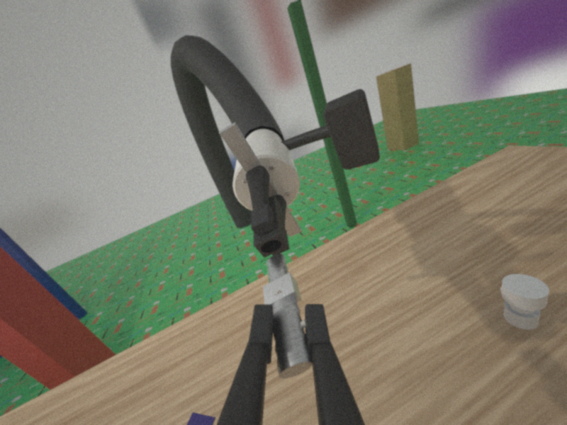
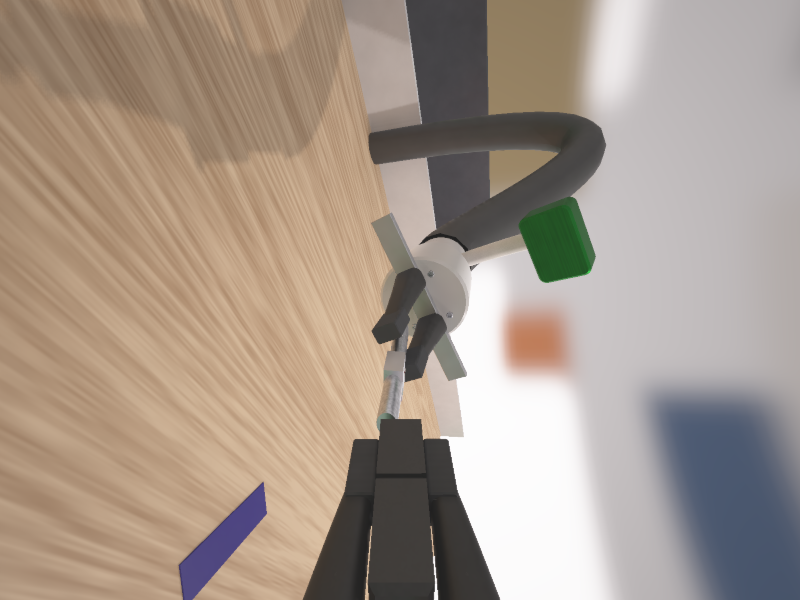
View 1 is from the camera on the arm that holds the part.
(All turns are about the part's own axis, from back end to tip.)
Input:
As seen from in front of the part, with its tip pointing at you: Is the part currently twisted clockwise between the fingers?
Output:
Yes
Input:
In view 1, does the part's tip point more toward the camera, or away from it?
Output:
Away
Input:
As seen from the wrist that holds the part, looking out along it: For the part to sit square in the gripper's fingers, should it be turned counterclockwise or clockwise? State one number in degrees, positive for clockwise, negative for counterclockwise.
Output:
+29
